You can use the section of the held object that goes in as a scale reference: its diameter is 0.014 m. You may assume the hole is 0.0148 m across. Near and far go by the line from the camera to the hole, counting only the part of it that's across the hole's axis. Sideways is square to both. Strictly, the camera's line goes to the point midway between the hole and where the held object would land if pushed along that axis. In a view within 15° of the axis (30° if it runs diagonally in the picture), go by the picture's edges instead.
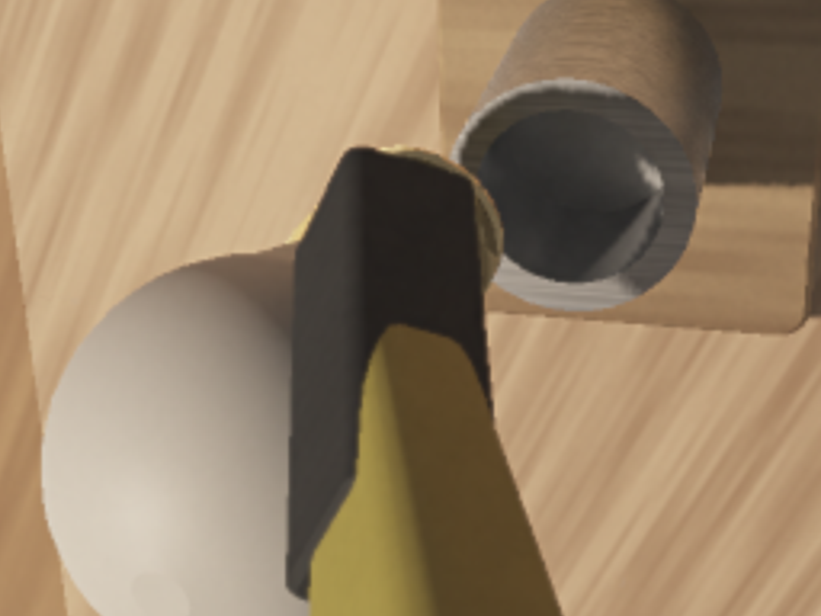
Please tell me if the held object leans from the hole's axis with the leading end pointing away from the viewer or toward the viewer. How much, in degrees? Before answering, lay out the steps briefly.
Leading end at [418, 225]
30 mm back along its center line: [252, 465]
If it were straight, that would be at [303, 433]
The difference has a component of 54.1 px away from the viewer
At about 13.63 px/mm, that's 54.1 / 13.63 = 4.0 mm
Its back end leans asin(4.0 / 30) = 8° that way, so its leading end points toward the viewer
Answer: 8° toward

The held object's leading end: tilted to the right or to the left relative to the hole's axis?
right

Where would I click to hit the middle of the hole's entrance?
[568, 198]

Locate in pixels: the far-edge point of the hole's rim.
[531, 273]

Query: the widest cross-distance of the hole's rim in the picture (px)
190

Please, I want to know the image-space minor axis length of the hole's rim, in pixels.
171

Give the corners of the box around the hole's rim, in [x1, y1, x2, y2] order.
[476, 109, 663, 283]

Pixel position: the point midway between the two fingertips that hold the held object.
[278, 414]

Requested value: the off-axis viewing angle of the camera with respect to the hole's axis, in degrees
25

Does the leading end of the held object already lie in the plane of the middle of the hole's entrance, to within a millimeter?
no

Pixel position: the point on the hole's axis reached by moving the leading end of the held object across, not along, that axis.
[547, 255]

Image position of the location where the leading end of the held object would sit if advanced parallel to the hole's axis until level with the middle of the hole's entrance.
[448, 171]

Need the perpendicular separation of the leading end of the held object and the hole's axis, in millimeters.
9.7
